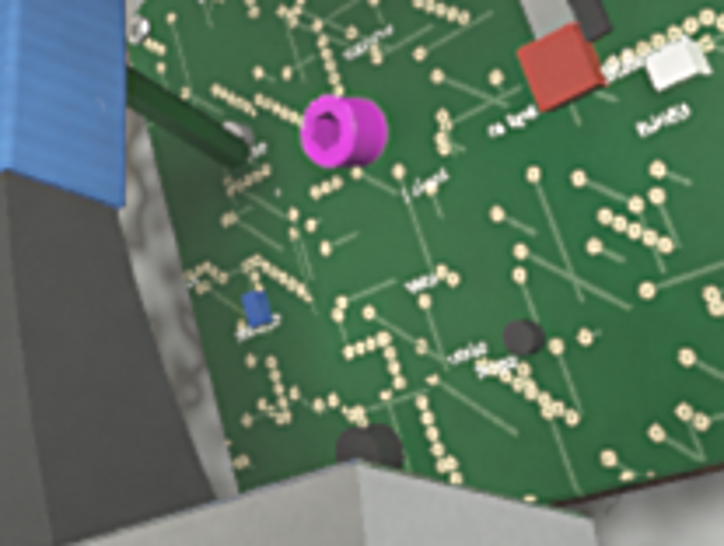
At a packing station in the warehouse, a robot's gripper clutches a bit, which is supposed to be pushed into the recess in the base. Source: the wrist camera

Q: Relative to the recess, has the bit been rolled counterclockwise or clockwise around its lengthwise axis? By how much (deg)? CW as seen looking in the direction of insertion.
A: Unclear from this view: probably between 6 degrees clockwise and 24 degrees counterclockwise. A closer look or another angle would help.
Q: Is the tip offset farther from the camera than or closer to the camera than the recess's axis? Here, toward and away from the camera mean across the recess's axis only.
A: farther
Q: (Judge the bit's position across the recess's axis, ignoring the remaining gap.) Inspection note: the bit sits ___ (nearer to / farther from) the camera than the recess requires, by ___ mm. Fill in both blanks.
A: Farther from, 10 mm
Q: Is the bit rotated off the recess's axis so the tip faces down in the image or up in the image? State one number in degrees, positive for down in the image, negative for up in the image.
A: 20
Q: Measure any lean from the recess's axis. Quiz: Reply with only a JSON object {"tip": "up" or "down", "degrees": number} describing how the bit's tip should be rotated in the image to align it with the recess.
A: {"tip": "up", "degrees": 20}
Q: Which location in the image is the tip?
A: (238, 154)
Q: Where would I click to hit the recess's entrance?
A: (326, 130)
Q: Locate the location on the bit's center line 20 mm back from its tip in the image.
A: (147, 98)
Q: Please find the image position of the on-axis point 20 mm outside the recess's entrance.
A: (225, 123)
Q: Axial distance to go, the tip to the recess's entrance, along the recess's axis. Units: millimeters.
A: 7 mm
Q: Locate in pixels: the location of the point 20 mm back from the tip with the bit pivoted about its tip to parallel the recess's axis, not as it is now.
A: (131, 149)
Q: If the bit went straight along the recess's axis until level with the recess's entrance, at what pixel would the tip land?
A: (273, 156)
